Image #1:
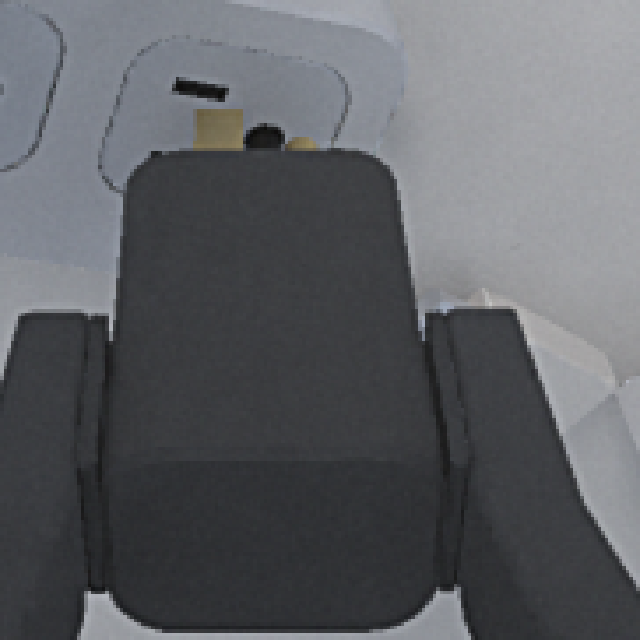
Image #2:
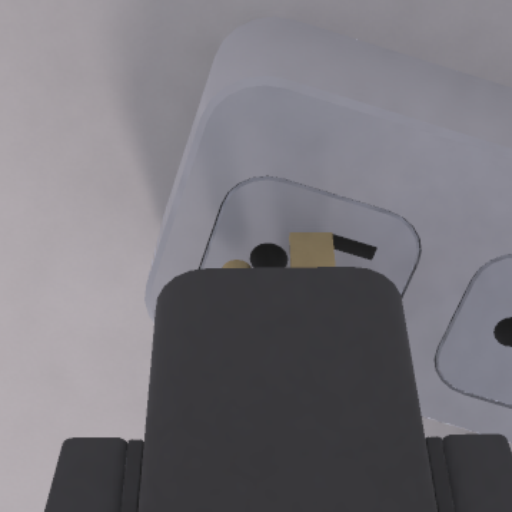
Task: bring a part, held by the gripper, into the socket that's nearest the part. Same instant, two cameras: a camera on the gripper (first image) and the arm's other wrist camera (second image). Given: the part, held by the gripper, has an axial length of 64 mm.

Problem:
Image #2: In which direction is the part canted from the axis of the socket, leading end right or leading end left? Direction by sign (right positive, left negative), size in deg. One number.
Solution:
-5
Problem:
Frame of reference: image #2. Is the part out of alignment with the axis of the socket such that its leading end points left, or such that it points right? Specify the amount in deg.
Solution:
5° left
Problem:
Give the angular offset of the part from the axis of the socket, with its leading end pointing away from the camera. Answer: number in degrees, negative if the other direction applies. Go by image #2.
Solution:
-1
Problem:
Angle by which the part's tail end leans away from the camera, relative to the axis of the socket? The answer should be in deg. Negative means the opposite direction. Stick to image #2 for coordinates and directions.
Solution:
1
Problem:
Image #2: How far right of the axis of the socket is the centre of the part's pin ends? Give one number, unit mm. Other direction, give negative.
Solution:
-4.5
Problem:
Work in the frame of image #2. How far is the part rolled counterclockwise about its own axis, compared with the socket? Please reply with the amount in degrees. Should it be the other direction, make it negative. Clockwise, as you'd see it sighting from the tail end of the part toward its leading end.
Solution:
18
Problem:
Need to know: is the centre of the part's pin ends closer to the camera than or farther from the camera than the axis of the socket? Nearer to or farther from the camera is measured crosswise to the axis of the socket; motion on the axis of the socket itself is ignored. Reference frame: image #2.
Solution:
closer
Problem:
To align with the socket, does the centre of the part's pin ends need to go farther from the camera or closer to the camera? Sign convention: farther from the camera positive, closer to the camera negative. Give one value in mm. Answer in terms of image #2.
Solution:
1.0
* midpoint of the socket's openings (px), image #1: [223, 133]
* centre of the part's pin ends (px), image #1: [257, 148]
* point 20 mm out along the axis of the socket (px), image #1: [237, 234]
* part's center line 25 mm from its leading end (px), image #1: [262, 277]
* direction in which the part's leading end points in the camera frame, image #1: [0.01, -0.54, 0.84]
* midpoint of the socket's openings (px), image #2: [305, 269]
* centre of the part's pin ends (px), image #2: [275, 269]
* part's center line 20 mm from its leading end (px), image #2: [279, 358]
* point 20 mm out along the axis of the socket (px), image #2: [299, 353]
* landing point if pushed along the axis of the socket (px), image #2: [276, 261]
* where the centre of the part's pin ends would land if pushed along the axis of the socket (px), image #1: [255, 138]
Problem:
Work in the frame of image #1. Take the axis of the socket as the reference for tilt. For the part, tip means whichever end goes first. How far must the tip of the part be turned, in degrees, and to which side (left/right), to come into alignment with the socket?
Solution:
5 degrees, left
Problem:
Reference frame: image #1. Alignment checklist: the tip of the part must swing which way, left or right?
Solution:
left
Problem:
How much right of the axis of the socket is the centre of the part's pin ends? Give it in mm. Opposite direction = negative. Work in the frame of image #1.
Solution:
4.2
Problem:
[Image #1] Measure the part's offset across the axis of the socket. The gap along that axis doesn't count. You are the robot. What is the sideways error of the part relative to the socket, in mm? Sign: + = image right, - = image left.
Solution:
+4.2 mm
